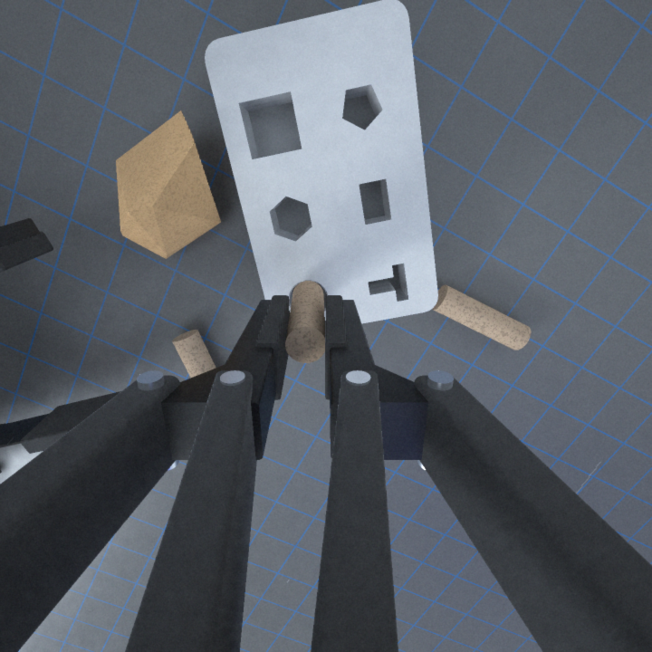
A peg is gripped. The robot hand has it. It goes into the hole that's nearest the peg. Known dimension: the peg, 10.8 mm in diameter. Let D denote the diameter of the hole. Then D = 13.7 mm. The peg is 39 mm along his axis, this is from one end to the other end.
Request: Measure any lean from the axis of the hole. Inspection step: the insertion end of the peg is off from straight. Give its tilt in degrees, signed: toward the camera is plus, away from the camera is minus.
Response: 4°
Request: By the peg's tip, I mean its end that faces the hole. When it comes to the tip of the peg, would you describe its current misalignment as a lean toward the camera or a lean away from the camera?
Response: Toward
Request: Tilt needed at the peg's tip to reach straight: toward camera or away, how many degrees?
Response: Away, 4°
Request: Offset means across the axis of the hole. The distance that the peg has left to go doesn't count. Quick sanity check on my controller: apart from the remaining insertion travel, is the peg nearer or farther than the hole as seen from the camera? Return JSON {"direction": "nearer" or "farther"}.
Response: {"direction": "nearer"}
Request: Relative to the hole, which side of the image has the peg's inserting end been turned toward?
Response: Left
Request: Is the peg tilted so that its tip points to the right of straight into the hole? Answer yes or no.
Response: no
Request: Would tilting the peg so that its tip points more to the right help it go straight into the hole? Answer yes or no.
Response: yes
